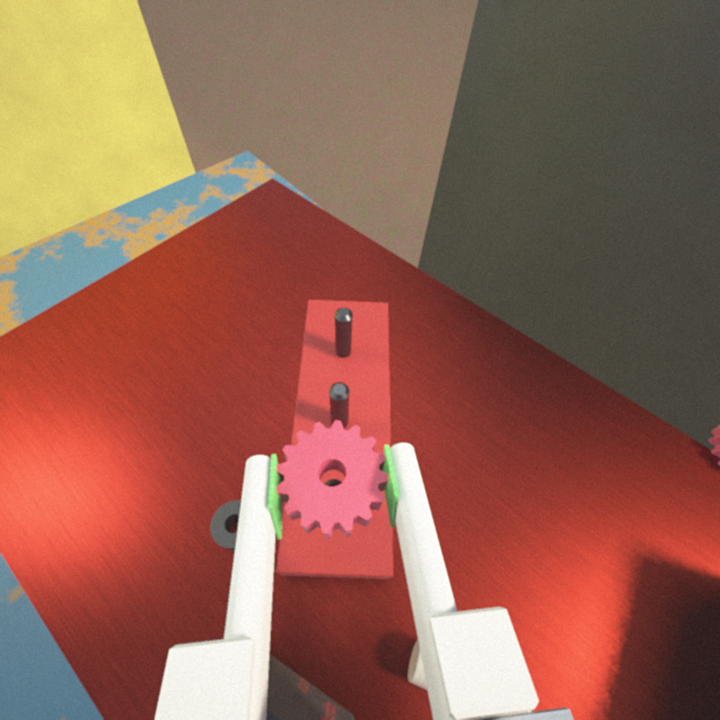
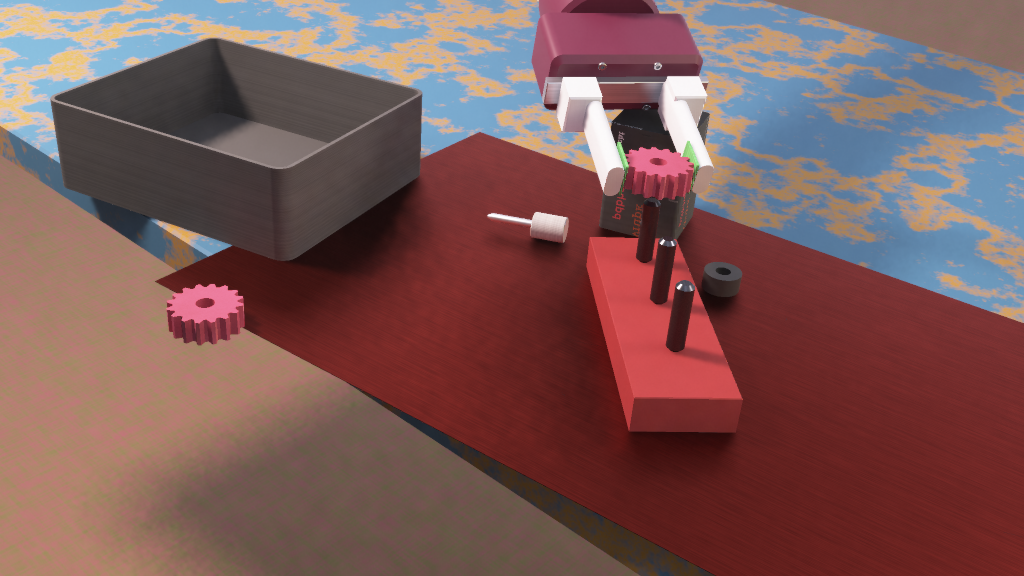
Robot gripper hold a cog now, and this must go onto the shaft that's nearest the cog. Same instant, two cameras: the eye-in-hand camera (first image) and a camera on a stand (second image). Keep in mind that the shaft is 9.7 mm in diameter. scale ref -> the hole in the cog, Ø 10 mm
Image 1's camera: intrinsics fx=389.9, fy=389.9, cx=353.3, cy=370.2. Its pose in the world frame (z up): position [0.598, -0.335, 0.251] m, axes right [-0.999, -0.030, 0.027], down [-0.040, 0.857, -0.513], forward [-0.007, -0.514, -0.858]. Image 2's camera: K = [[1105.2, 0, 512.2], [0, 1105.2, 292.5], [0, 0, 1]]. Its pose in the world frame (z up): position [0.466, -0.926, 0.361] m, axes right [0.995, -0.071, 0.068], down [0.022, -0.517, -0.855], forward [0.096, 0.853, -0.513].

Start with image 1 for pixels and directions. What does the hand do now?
It's lined up and straight, so push it straight on.
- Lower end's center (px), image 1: (333, 483)
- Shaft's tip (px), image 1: (333, 489)
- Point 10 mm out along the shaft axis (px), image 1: (333, 482)
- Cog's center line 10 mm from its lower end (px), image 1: (332, 475)
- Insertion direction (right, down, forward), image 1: [-0.03, 0.51, 0.86]
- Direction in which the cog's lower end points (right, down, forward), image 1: [-0.03, 0.51, 0.86]
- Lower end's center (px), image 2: (655, 184)
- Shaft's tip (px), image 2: (652, 199)
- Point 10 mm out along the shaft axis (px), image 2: (654, 183)
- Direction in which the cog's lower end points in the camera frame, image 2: [-0.07, 0.86, 0.51]
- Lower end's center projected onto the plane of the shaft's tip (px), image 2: (652, 199)
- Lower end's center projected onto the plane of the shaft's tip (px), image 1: (333, 489)
